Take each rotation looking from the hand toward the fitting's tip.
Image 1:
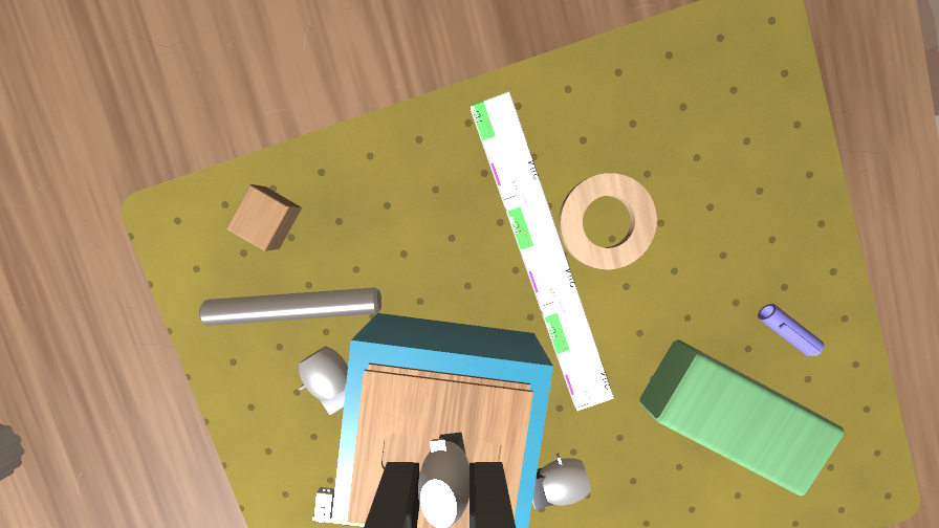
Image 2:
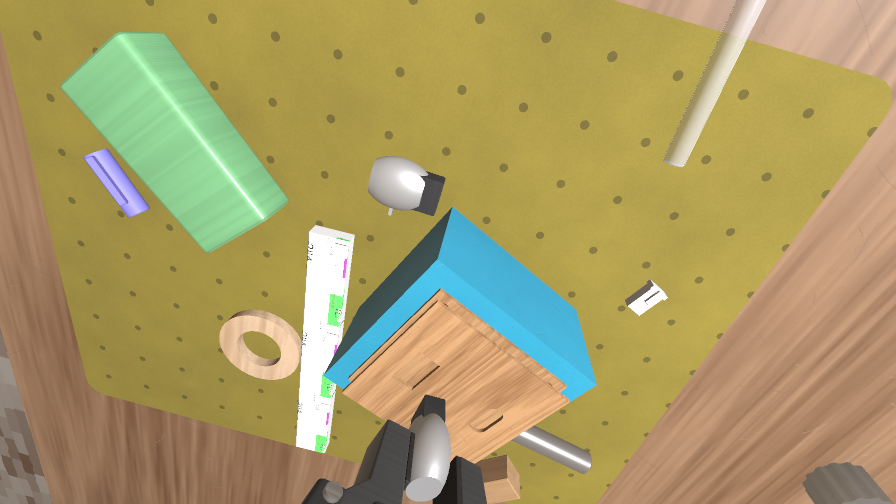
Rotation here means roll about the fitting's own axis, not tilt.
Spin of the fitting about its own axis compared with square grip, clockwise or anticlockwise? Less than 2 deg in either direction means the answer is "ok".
anticlockwise
